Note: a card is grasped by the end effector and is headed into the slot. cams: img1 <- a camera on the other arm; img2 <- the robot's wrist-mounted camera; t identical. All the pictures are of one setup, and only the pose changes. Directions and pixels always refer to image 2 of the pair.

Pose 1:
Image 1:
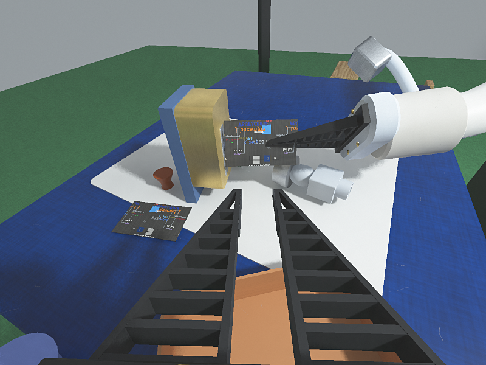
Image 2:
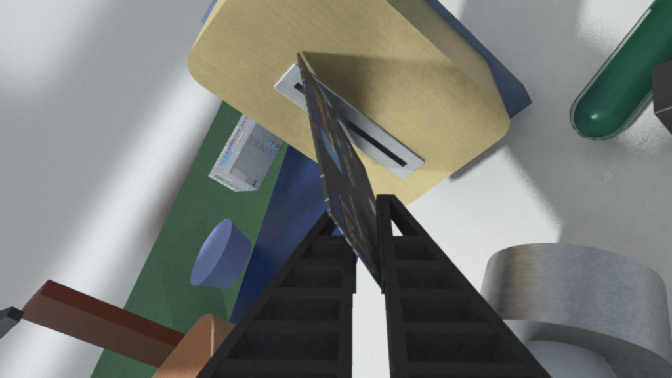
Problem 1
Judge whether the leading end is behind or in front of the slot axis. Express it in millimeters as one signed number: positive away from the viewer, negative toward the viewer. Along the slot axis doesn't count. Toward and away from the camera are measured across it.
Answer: -6.2
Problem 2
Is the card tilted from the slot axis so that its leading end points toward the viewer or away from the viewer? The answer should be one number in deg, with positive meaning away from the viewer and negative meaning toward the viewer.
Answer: 7
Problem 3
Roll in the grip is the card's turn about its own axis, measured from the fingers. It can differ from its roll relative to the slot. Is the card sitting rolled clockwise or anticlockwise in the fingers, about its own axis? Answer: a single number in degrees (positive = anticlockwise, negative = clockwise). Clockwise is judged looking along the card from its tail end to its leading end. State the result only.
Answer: 25
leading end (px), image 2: (333, 115)

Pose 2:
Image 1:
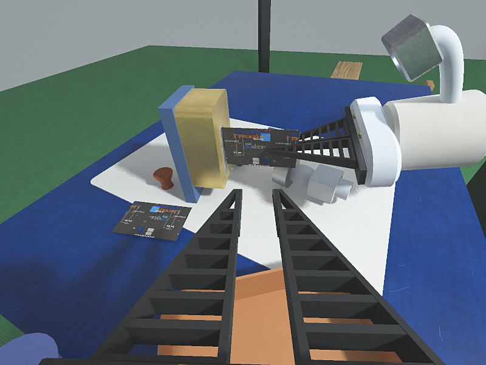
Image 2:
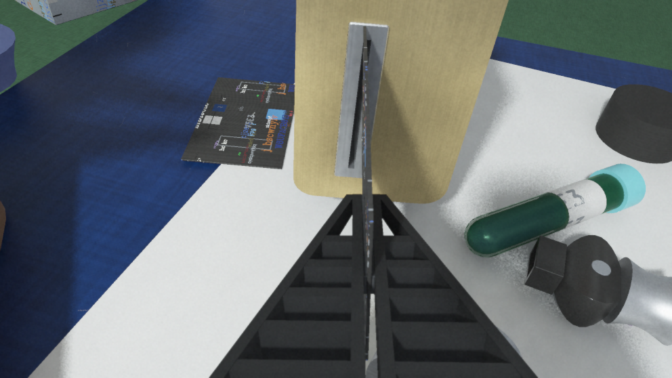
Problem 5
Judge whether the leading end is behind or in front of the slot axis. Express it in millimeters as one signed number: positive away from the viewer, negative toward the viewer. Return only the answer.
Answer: -5.5
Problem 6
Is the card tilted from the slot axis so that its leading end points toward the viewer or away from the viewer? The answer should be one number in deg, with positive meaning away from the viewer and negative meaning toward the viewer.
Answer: 0
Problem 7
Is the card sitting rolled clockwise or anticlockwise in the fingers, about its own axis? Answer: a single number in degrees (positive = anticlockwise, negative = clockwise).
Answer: 0
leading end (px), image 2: (363, 98)

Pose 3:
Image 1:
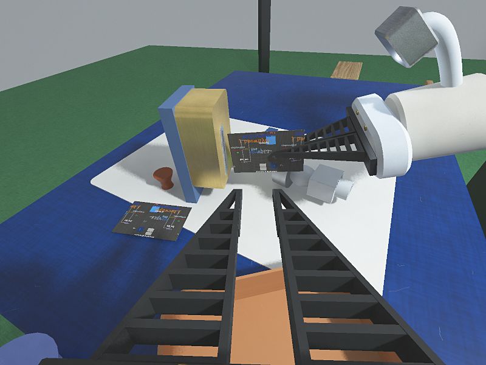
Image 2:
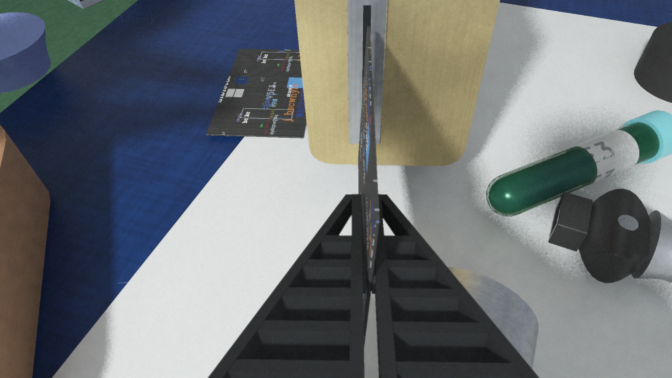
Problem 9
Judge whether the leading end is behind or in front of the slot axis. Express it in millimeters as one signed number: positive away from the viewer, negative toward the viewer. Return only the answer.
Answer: 3.3
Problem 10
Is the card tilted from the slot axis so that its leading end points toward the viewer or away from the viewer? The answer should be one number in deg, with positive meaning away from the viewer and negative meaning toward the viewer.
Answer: 5
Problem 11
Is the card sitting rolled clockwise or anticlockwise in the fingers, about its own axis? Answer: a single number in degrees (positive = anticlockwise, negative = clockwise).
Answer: -3
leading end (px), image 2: (363, 98)

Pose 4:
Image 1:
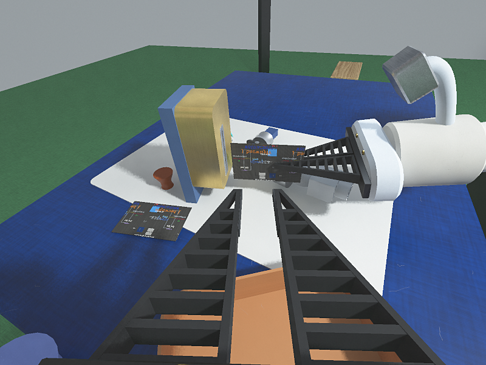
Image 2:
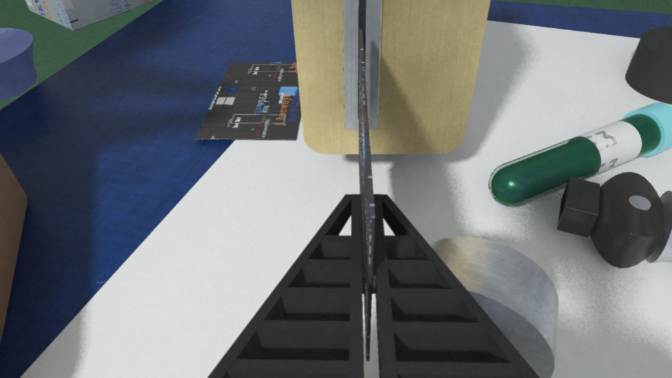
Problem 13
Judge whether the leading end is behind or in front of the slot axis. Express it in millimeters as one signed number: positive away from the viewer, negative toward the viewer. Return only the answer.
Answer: 14.5
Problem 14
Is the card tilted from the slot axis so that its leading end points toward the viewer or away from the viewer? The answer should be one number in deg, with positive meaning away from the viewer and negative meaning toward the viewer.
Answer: 0
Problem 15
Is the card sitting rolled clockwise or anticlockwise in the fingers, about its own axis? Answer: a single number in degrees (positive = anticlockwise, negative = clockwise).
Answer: 0
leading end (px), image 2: (360, 101)

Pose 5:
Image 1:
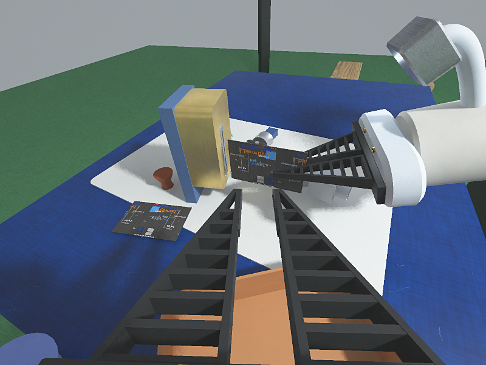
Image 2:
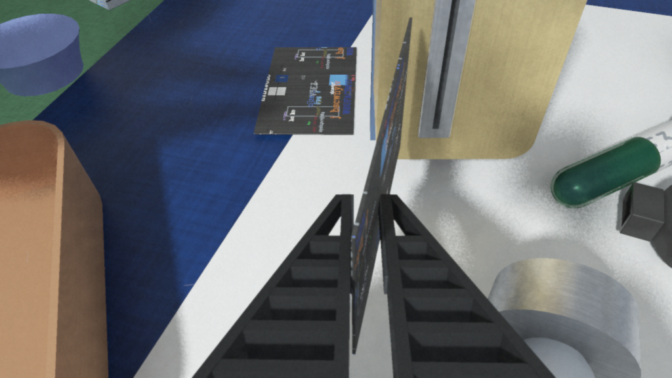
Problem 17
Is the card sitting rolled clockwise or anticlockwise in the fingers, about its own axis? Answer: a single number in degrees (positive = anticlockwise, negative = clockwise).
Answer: 0
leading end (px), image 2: (404, 89)

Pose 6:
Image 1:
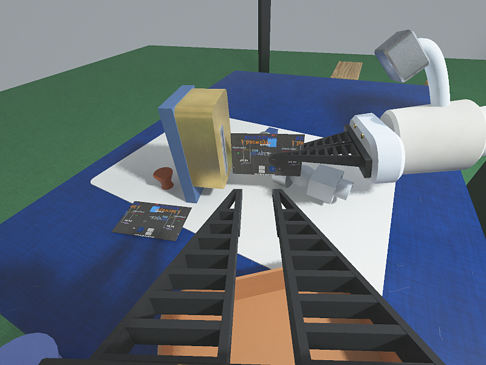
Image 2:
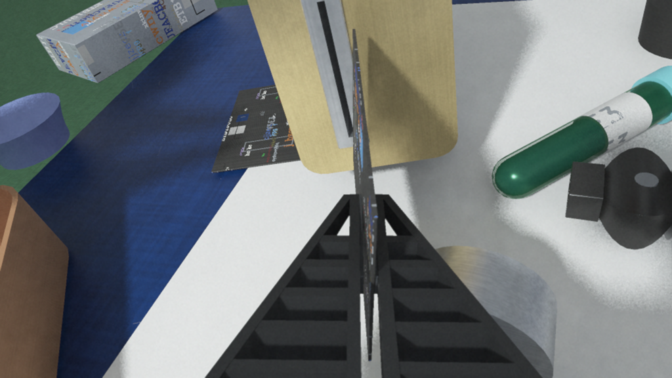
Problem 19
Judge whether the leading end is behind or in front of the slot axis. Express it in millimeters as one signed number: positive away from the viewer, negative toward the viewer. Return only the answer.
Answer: 5.9
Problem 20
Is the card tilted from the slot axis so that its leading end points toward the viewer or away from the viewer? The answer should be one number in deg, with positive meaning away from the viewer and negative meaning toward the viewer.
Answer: 1
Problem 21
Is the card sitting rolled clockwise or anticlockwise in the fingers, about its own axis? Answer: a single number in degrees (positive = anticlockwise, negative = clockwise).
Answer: 0
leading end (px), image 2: (354, 101)
